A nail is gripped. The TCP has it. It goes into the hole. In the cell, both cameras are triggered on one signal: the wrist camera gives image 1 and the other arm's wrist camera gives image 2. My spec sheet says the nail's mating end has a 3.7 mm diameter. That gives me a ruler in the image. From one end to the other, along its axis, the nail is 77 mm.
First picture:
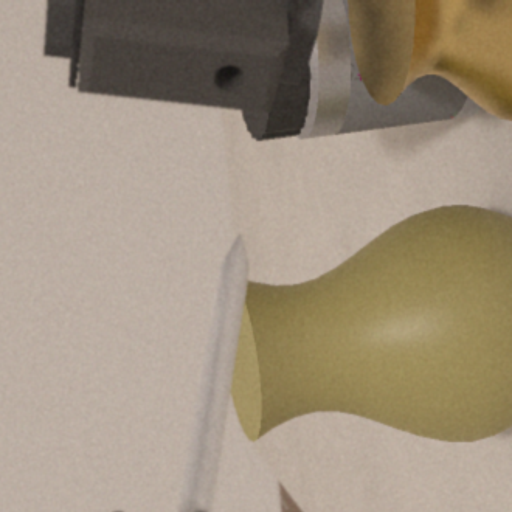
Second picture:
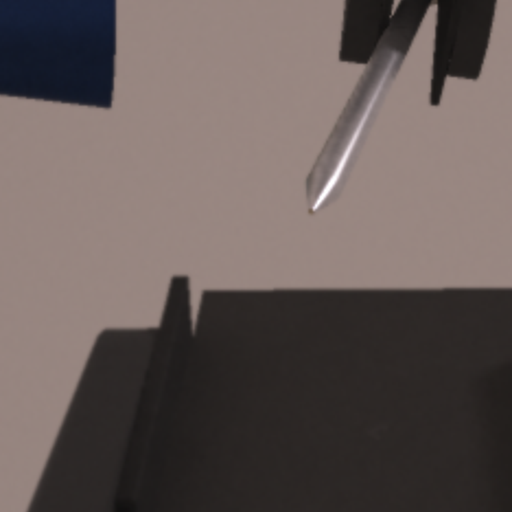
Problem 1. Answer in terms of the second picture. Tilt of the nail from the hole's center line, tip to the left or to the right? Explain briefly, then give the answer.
Tip at (311, 211)
50 mm back along its center line: (397, 39)
If it were straight, that would be at (330, 29)
The difference has a component of 67.1 px to the right
At about 8.2 px/mm, that's 67.1 / 8.2 = 8.2 mm
Its tail end leans asin(8.2 / 50) = 9° that way, so its tip points to the left
So: left
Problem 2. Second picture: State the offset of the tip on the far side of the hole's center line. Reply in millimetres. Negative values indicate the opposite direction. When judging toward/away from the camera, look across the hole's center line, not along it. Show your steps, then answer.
The second picture: tip at (311, 211), hole at (303, 345)
The first picture: tip at (240, 235), hole at (229, 78)
Let g be the gap along the axis, d the offset away from the second picture's camera, and s the offset to the right in the second picture
s ≈ -0.5 mm
In the second picture it looks 12.6 mm out along the axis: 0.52 g - 0.86 d = 12.6
In the first picture it looks 19.3 mm out along the axis: 0.62 g + 0.78 d - 0.09 s = 19.3
Solving: g = 28.1 mm, d = 2.3 mm
So: 2.3
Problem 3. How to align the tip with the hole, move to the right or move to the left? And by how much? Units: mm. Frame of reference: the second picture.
right, 0.5 mm
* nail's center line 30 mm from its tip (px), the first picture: (208, 425)
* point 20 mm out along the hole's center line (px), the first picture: (235, 178)
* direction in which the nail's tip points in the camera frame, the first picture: [0.16, -0.82, 0.55]
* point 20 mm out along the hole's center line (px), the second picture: (314, 230)
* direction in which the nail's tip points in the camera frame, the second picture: [-0.16, 0.42, -0.89]
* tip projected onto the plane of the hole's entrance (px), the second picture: (294, 368)
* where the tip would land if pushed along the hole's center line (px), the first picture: (231, 91)
